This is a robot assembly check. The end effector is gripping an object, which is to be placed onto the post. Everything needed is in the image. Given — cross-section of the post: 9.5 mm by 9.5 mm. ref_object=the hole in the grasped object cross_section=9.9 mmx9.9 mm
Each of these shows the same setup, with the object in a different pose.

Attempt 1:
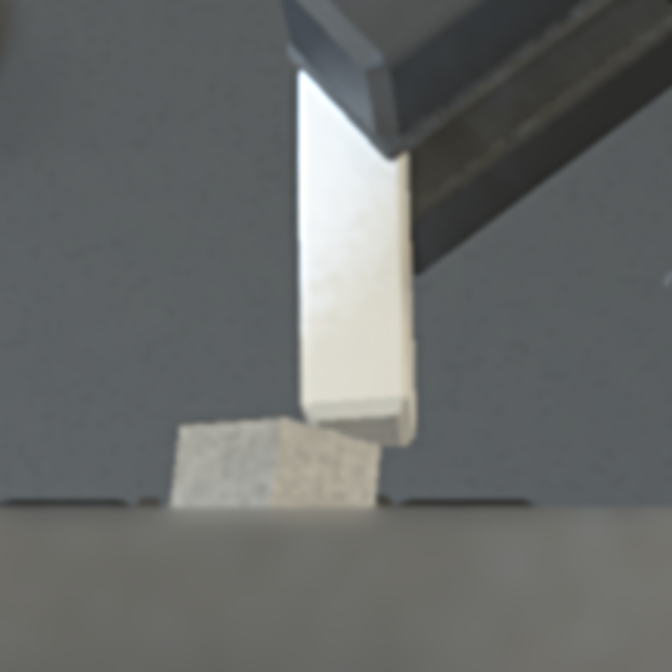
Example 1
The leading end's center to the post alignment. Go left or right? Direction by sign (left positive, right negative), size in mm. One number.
-7

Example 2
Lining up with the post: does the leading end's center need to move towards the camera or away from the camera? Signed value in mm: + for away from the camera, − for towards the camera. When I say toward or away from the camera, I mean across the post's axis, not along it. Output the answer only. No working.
1
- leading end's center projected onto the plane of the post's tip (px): (280, 431)

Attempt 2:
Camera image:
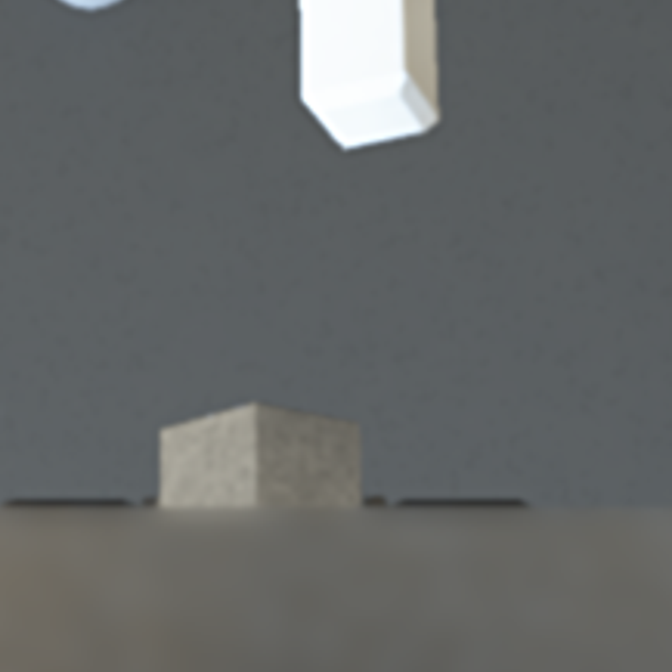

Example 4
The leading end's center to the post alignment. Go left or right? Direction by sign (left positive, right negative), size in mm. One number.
-10

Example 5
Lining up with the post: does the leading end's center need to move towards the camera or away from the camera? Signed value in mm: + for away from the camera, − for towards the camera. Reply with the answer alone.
-13
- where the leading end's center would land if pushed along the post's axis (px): (262, 192)

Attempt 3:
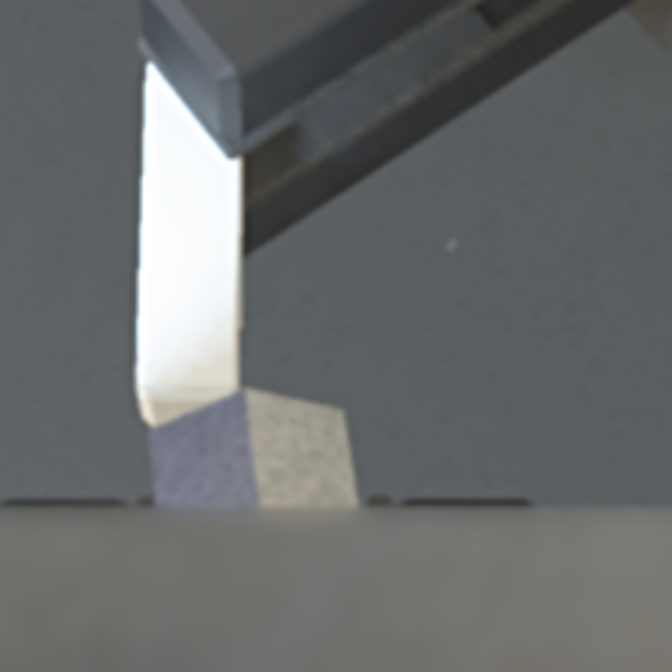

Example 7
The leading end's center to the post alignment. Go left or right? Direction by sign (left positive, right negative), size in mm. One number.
6

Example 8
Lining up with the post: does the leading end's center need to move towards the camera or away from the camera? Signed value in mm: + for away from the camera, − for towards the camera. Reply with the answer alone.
8
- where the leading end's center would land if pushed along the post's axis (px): (247, 383)

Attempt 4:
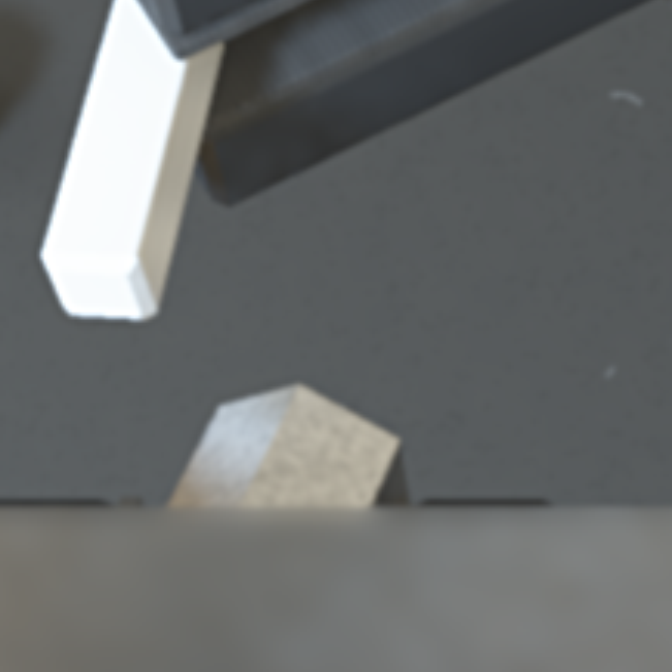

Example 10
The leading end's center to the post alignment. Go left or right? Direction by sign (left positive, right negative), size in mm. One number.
24
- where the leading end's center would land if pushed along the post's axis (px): (340, 339)

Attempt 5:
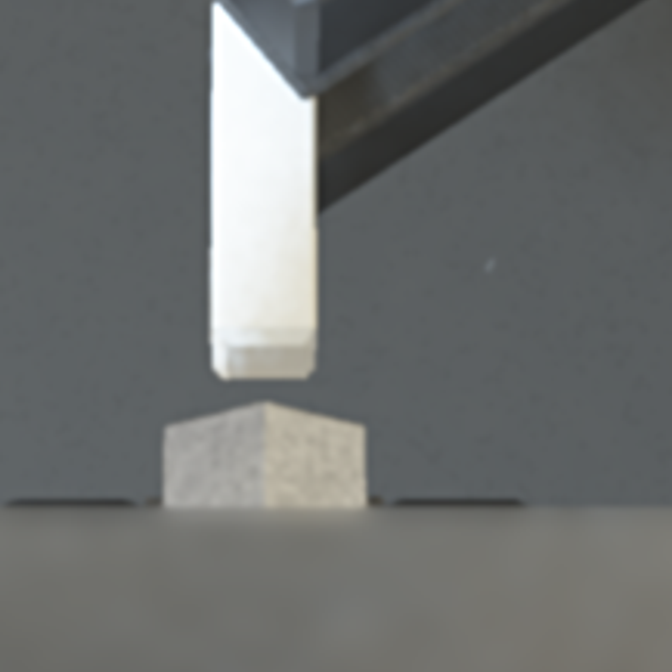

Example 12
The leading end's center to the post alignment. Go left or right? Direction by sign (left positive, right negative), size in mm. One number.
0

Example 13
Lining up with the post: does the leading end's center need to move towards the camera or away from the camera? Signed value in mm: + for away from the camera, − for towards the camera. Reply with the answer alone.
0
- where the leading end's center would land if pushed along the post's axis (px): (264, 361)

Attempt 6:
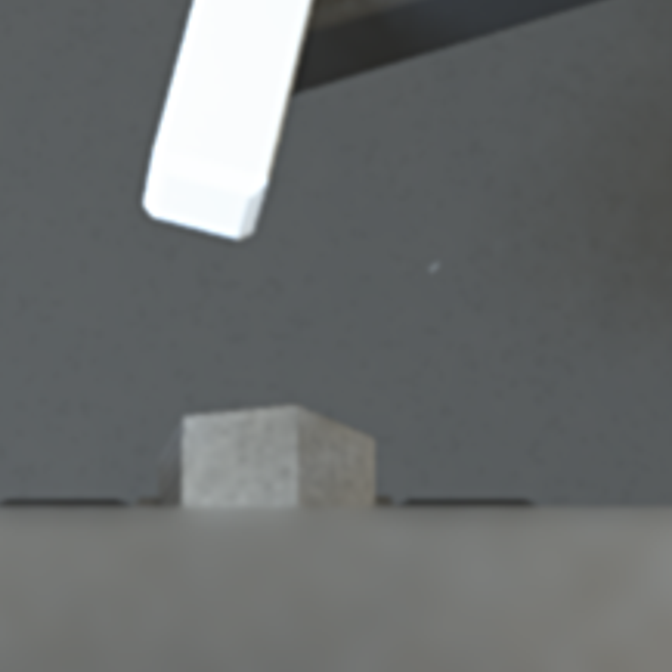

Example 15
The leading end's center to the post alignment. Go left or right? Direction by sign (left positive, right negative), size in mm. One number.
10

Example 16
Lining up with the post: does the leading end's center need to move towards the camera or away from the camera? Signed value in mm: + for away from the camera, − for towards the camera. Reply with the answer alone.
-18
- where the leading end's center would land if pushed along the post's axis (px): (289, 334)

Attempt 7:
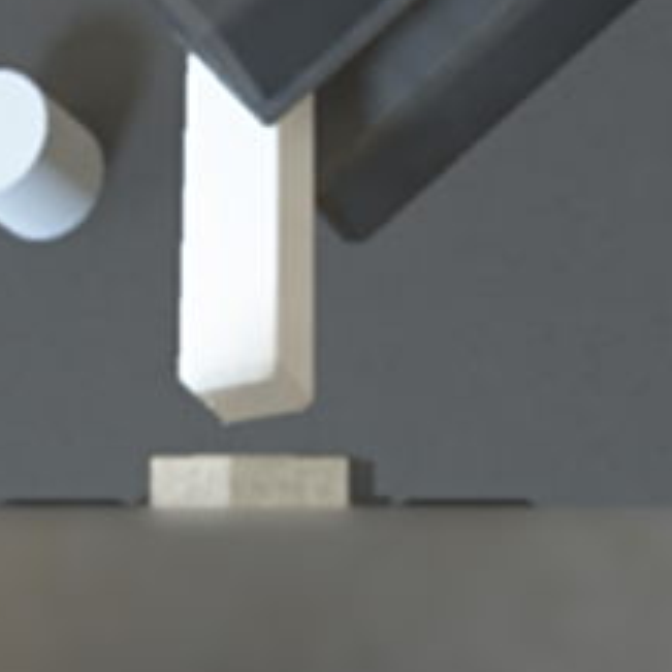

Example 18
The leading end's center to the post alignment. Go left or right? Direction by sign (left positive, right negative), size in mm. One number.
2

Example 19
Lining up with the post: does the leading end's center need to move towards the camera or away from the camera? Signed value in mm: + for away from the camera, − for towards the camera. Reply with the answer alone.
1
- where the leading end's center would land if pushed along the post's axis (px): (265, 397)

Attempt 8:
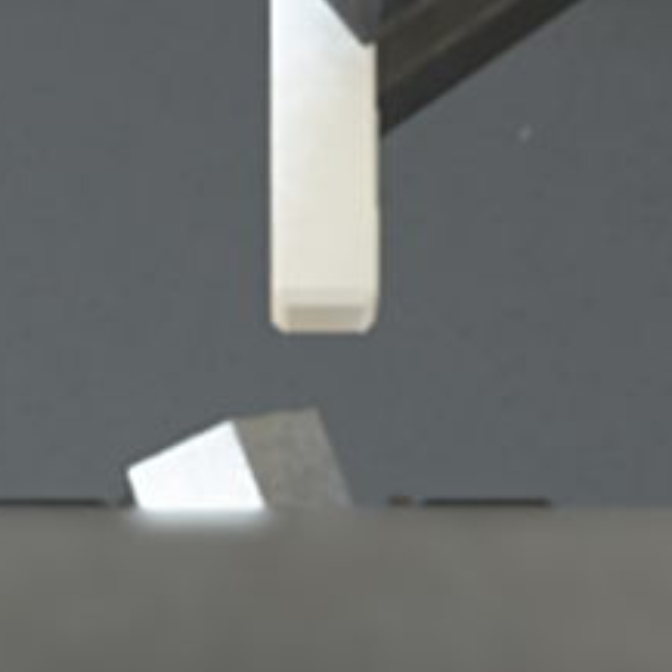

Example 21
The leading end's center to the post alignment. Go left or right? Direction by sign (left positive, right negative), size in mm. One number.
-10

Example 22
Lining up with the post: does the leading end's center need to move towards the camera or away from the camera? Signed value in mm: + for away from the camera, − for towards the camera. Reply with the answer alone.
1
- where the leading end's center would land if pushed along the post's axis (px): (217, 314)
